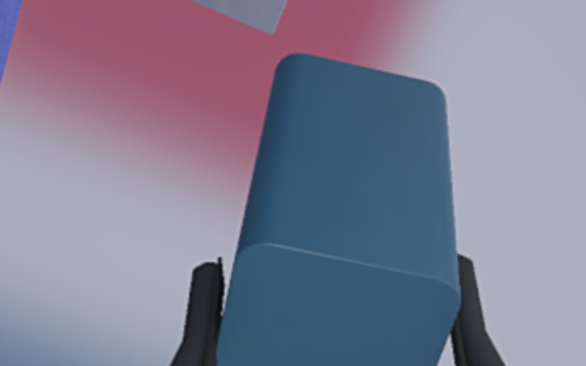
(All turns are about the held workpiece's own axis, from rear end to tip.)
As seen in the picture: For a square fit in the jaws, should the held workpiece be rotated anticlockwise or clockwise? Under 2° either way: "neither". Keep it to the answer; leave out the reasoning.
anticlockwise
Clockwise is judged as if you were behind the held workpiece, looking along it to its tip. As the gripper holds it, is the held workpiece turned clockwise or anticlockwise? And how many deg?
clockwise, 14.1°
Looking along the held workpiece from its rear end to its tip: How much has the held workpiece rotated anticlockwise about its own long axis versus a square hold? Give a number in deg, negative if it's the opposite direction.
-14.1
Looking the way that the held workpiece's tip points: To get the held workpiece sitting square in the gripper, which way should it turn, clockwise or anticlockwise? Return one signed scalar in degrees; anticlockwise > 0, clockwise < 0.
14.1
